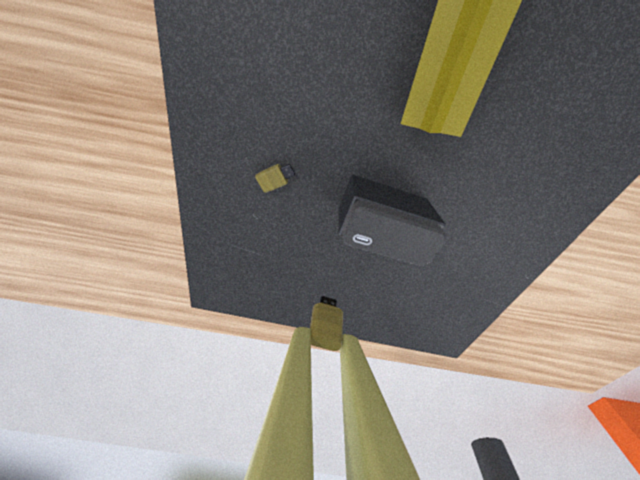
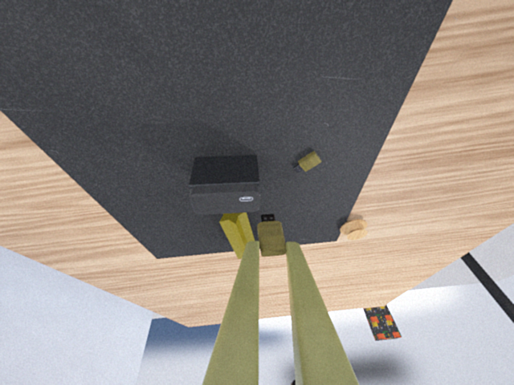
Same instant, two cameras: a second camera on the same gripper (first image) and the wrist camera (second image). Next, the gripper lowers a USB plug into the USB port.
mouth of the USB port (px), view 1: (362, 239)
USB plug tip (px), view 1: (328, 298)
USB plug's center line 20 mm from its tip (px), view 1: (325, 334)
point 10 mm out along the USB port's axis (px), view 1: (364, 250)
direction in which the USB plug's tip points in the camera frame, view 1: [0.09, -0.55, 0.83]
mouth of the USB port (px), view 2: (246, 199)
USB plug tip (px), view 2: (267, 214)
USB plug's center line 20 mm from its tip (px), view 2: (272, 245)
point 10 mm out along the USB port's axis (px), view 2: (246, 209)
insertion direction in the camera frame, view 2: [-0.07, -0.73, 0.68]
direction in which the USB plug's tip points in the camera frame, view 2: [-0.10, -0.73, 0.67]
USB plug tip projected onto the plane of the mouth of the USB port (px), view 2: (262, 180)
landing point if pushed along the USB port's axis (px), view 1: (330, 260)
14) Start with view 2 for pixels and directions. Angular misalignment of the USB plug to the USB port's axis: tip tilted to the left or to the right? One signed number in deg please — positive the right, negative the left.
-1
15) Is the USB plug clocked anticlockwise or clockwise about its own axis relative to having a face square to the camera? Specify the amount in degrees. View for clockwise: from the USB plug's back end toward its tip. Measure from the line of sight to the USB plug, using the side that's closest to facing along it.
Hard to tell from this view: probably between 27 degrees clockwise and 7 degrees anticlockwise. I'd look again from closer, or from another side.
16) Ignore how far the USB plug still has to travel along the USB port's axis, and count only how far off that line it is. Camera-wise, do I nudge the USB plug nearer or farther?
farther
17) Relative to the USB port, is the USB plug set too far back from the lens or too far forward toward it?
Too far forward toward the lens, 18.9 mm.
